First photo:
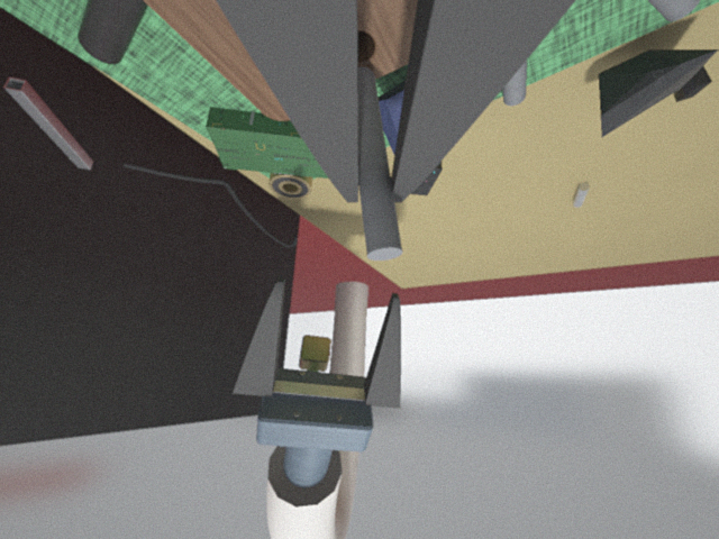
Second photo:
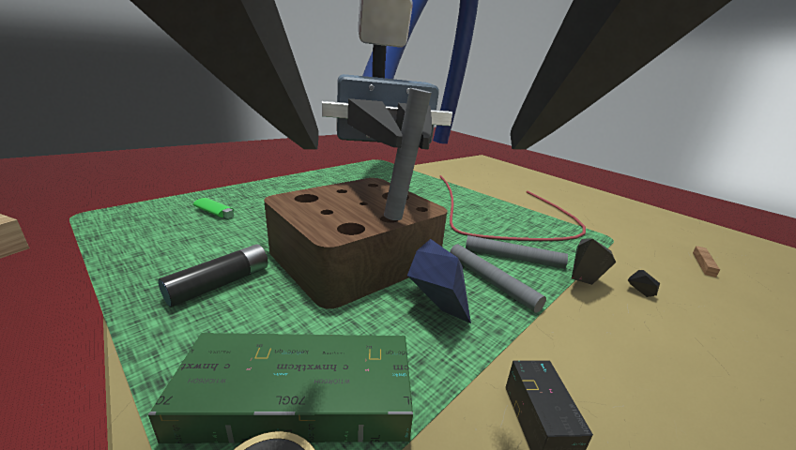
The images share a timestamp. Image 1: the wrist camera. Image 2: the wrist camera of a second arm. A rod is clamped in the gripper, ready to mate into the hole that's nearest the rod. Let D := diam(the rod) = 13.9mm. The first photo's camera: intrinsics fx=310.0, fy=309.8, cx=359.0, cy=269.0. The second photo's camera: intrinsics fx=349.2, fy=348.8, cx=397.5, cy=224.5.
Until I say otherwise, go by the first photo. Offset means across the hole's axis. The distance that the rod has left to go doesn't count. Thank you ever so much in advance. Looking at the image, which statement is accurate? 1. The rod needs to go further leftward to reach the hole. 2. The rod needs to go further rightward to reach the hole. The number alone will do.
1
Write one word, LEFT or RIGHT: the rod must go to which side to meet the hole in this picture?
LEFT
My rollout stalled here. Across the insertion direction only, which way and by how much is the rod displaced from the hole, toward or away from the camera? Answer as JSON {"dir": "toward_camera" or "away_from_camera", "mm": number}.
{"dir": "away_from_camera", "mm": 10.6}
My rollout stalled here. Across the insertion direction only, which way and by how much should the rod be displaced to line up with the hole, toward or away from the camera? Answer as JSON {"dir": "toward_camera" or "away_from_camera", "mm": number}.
{"dir": "toward_camera", "mm": 10.6}
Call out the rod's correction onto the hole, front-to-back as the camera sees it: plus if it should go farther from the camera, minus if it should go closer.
-10.6 mm
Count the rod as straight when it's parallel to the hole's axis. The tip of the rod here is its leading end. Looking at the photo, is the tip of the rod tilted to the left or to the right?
To the left.
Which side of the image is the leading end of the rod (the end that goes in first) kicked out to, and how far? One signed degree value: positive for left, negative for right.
8°
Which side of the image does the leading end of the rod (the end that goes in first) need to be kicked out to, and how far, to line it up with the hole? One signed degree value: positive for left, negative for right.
-8°
